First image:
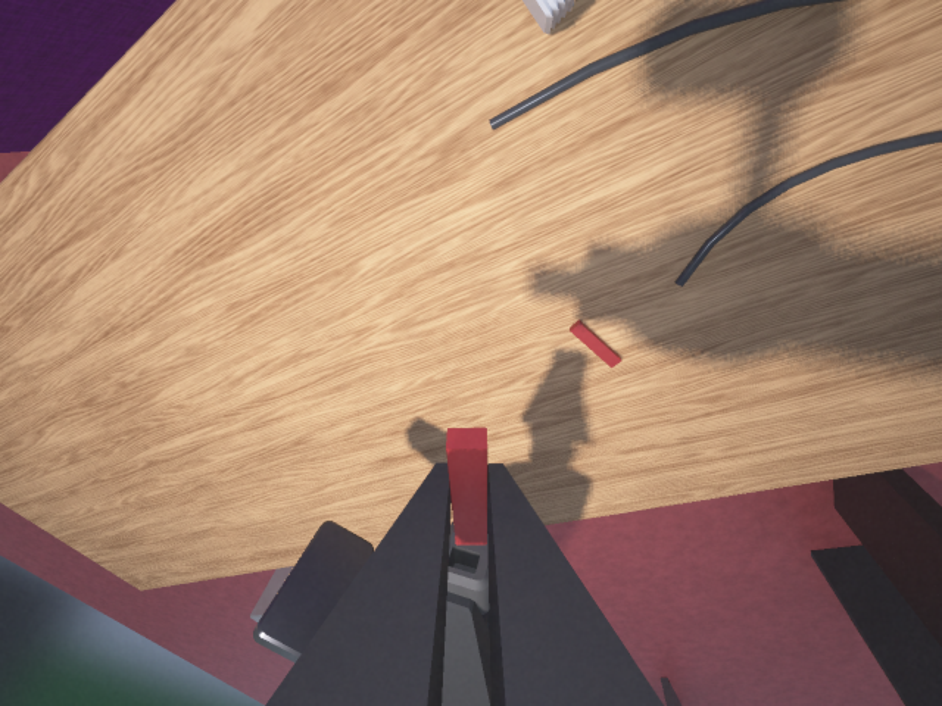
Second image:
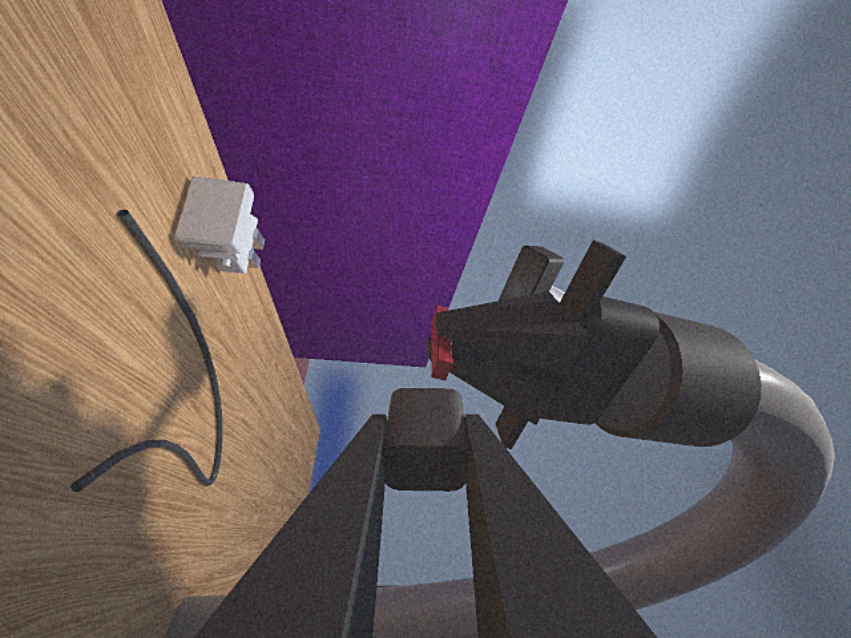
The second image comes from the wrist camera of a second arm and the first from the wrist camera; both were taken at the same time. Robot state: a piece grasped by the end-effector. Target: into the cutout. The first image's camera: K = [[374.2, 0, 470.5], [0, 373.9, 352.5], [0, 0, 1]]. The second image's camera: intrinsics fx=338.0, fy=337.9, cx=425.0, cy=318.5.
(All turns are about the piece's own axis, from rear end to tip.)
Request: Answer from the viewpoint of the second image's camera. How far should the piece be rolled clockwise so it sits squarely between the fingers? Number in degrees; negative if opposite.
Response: 0

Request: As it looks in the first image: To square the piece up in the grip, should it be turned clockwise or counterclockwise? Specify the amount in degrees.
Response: 0°
